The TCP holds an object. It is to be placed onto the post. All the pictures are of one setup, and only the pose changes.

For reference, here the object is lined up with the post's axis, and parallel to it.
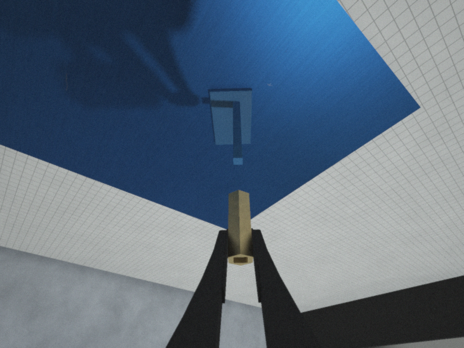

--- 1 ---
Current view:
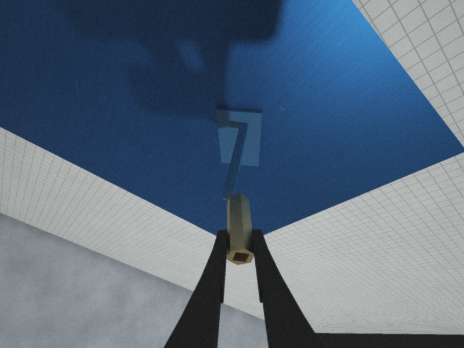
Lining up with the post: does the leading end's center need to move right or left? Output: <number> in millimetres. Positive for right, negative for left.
-6.3

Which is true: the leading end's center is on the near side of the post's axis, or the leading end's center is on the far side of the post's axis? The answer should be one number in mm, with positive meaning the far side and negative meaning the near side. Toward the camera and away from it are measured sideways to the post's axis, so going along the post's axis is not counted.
-0.9

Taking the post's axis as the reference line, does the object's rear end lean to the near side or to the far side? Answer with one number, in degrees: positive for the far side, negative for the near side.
-12.0
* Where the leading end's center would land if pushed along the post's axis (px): (238, 198)

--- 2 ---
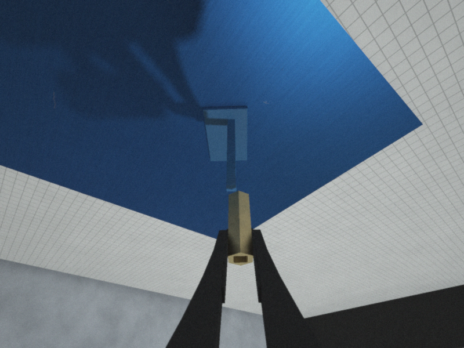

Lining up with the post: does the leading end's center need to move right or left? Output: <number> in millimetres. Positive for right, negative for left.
-4.6

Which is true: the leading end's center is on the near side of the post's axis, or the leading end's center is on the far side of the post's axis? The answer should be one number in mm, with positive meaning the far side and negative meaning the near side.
-5.4

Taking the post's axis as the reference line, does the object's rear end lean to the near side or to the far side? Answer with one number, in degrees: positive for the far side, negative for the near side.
-2.8
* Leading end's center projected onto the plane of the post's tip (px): (238, 182)

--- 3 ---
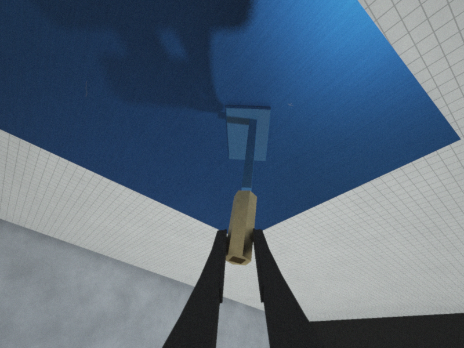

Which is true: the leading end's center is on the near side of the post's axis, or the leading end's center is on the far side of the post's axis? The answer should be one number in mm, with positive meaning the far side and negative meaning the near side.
-8.2

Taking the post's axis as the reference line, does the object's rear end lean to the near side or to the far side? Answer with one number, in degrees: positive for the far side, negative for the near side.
0.1
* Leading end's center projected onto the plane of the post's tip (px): (246, 182)

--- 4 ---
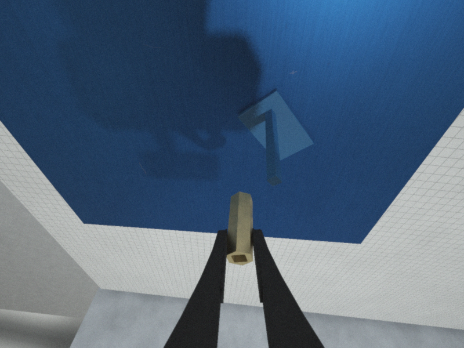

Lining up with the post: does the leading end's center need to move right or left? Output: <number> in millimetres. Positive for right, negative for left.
18.5

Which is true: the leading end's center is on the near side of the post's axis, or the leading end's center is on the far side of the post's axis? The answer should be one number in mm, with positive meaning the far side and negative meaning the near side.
13.4

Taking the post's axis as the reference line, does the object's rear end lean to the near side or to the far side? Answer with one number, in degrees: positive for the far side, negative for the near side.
-2.6
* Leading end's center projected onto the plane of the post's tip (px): (242, 196)

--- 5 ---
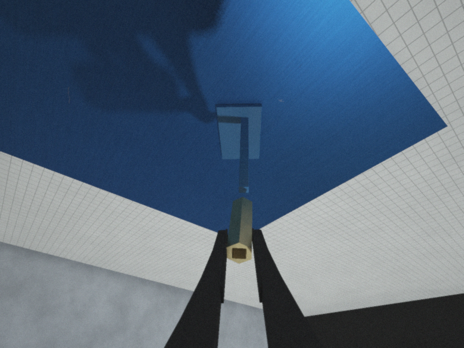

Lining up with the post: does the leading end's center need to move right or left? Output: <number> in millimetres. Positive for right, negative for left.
0.6

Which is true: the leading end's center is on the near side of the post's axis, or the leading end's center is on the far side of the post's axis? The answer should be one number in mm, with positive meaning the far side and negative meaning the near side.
3.0

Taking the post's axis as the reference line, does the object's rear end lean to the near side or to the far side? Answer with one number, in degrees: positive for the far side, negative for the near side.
-20.7
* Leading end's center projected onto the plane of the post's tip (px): (242, 192)

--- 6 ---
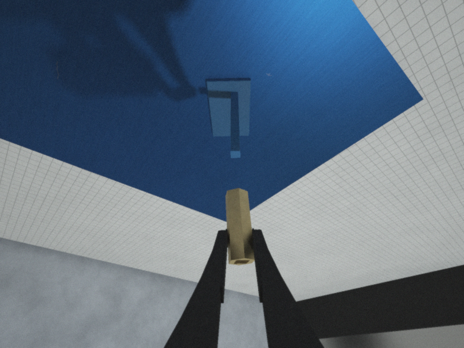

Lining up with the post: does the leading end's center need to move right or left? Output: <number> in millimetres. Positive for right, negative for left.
-0.2

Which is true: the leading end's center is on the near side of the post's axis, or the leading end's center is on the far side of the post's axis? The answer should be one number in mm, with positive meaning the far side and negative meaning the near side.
1.2

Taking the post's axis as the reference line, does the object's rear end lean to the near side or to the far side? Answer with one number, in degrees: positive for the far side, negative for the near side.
6.5
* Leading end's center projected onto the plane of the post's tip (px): (235, 155)

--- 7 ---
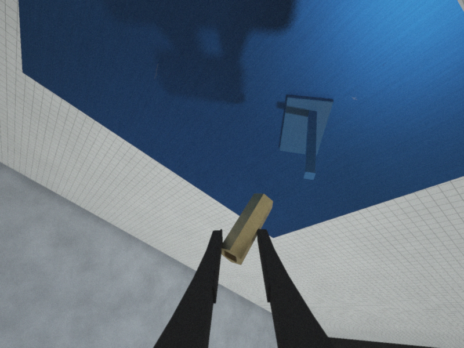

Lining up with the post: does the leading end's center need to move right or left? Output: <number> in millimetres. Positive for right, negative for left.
25.3

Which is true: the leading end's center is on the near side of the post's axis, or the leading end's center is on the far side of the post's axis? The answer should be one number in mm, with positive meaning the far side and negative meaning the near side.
-3.6
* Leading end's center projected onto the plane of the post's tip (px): (270, 167)
